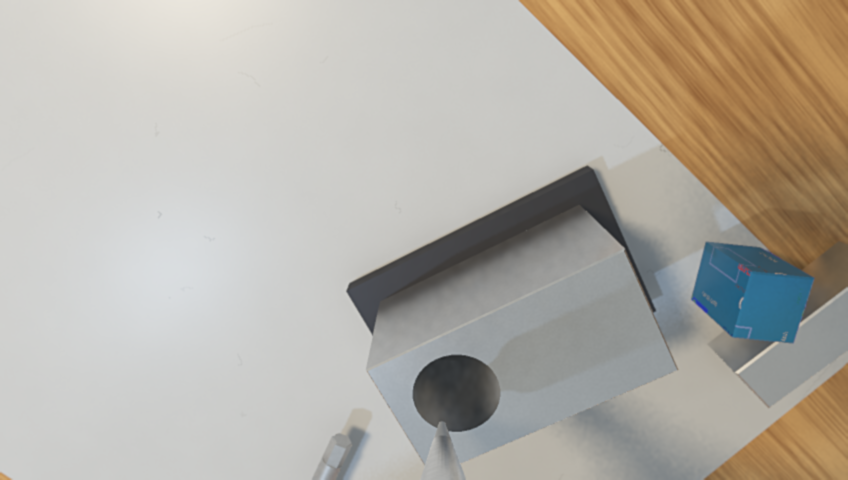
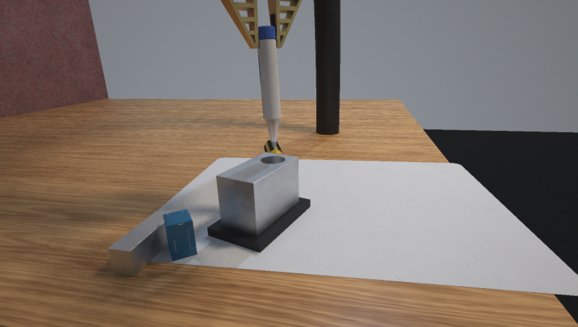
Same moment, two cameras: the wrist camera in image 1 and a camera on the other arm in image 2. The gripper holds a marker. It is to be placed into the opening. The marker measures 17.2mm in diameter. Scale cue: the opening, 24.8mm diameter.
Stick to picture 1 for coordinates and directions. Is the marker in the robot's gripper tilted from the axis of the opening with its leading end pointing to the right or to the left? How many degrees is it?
0°
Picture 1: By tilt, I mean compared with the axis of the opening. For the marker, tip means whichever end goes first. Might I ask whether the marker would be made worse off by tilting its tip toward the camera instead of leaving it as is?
Yes
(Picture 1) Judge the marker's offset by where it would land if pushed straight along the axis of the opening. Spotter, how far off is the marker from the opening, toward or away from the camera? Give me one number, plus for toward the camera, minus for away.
-3 mm
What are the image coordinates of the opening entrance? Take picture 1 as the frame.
[456, 394]
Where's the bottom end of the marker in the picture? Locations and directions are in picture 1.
[441, 424]
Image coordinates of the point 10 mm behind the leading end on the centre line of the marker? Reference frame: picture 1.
[442, 450]
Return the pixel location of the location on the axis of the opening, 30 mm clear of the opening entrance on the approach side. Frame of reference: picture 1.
[461, 464]
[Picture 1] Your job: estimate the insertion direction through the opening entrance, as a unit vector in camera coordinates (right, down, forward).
[0.01, -0.29, 0.96]
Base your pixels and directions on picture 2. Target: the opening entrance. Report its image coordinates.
[272, 159]
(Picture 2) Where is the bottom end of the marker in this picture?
[274, 148]
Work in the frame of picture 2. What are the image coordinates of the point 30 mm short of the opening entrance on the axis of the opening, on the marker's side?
[271, 129]
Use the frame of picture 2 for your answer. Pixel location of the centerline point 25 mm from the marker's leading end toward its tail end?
[272, 123]
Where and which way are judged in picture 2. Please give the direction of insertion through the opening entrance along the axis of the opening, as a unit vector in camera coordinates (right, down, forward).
[0.03, 0.95, 0.32]
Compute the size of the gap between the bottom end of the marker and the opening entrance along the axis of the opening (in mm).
10 mm
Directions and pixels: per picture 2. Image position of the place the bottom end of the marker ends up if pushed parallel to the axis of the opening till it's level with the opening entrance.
[274, 158]
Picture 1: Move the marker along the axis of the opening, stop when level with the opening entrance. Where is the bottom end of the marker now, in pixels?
[441, 403]
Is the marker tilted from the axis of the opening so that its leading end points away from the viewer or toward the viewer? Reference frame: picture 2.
toward
